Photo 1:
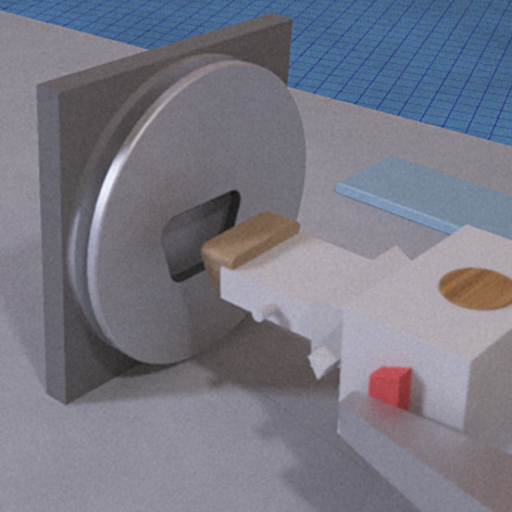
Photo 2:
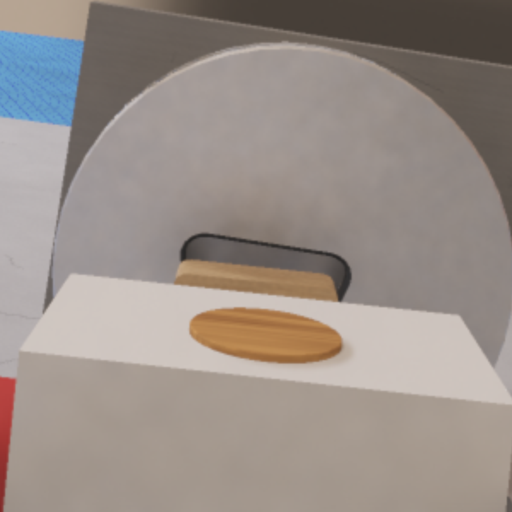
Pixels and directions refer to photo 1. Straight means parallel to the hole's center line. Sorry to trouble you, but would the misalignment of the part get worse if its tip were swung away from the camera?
Yes
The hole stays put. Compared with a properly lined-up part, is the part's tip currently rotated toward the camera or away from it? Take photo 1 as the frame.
The tip is rotated 2° away from the camera.
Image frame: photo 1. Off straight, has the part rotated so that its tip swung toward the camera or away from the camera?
Away from the camera
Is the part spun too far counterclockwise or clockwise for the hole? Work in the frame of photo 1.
Counterclockwise
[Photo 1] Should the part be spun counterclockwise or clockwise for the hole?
Clockwise
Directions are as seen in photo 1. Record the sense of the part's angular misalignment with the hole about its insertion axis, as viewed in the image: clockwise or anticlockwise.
anticlockwise
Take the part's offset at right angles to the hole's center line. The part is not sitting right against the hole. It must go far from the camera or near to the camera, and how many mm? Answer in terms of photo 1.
Far from the camera, by 2.1 mm.
